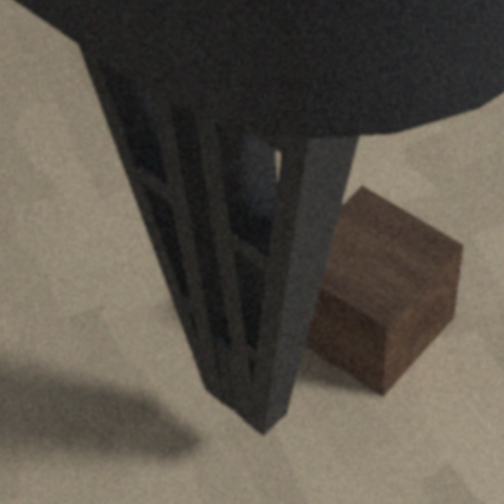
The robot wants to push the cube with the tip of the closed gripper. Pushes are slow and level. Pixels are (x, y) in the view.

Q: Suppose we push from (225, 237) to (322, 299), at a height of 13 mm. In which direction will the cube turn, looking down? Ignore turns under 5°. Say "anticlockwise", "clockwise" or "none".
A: anticlockwise
